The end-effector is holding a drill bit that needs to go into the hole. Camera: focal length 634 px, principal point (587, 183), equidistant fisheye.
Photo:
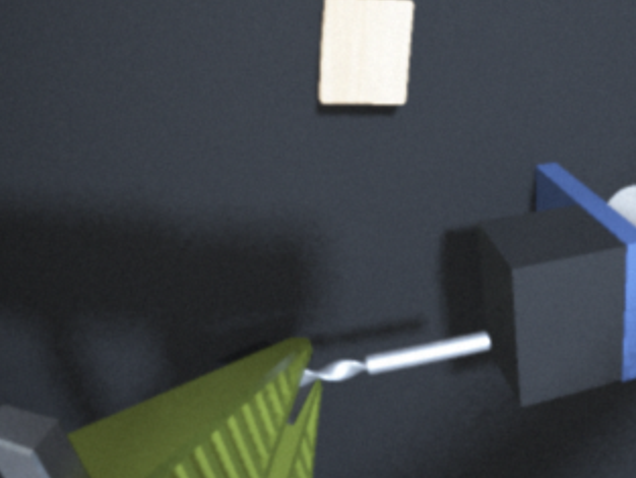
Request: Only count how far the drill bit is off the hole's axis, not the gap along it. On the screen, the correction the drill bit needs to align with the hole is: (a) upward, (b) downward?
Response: (a) upward

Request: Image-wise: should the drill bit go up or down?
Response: Up

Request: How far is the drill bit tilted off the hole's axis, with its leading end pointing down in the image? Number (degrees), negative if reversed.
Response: 0

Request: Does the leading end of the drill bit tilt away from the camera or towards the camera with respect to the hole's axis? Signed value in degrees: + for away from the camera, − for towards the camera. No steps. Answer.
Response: 0

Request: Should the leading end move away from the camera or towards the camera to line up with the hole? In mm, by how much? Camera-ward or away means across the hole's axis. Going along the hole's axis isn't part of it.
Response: away, 7.8 mm

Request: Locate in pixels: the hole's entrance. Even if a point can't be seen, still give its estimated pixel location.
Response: (501, 315)

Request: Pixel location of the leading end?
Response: (488, 340)

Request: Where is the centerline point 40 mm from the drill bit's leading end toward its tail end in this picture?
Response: (314, 375)

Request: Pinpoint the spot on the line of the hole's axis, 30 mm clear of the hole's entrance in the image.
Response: (379, 340)

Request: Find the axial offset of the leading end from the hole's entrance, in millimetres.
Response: 6.1 mm

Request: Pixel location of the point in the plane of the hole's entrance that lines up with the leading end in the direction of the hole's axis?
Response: (513, 334)
